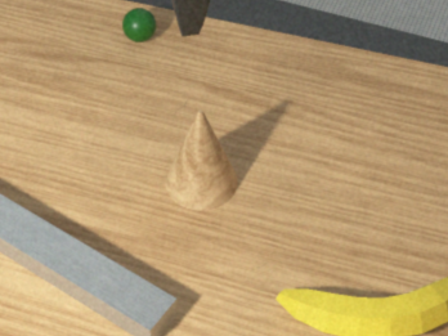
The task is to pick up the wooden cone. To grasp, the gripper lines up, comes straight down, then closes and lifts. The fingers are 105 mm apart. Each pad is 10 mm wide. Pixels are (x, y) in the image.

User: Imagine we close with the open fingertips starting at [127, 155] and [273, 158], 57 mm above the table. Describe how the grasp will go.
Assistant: The fingers miss it, and close on air.
